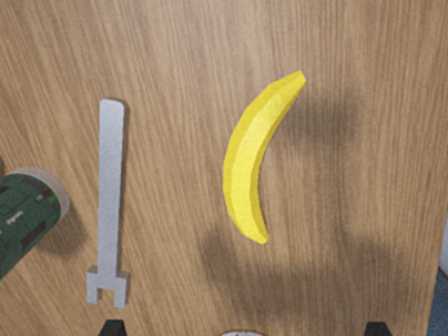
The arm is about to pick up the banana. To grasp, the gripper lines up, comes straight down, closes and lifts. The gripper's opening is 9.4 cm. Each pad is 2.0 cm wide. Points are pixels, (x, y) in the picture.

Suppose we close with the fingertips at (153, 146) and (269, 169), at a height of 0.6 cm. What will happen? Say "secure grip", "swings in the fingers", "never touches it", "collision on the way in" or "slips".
secure grip
